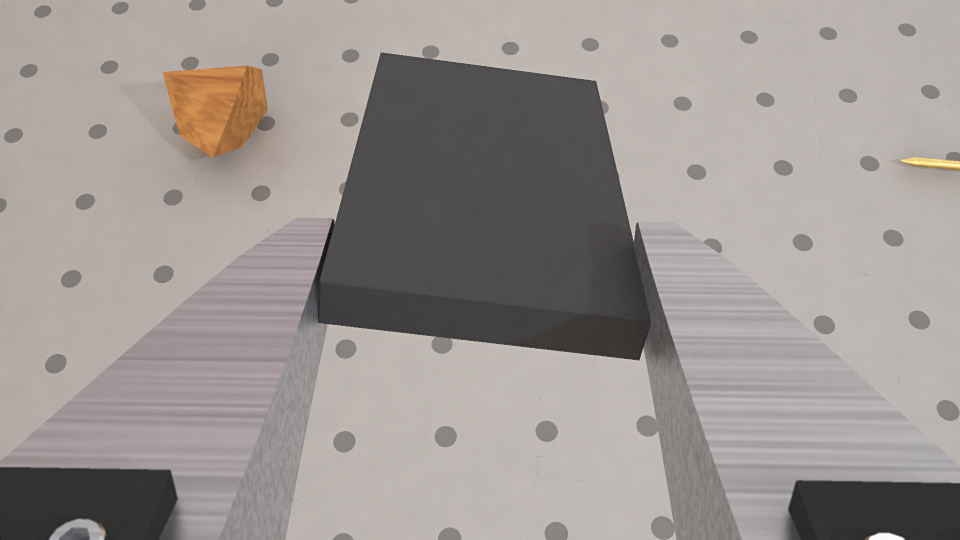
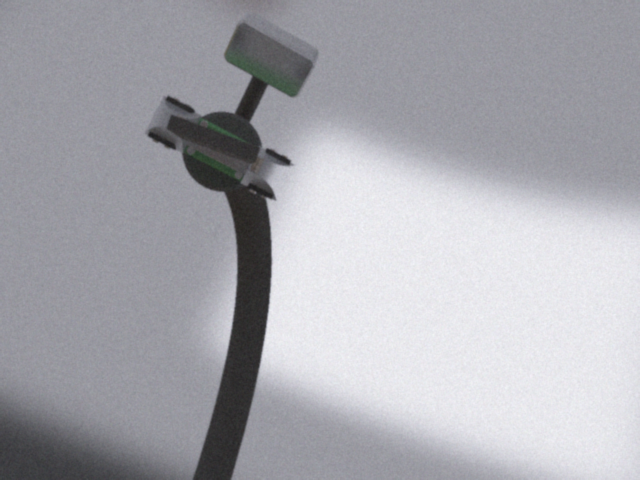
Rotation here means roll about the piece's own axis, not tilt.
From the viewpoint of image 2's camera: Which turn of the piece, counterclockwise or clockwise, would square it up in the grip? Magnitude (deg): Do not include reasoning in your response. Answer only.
Clockwise, 7°
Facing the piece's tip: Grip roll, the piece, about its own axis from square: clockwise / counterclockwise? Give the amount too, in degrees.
Counterclockwise, 7°
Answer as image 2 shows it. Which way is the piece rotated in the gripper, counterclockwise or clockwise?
Counterclockwise
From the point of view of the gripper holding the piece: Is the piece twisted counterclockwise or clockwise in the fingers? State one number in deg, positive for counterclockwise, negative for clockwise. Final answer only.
-7
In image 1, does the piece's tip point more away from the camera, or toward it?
Away
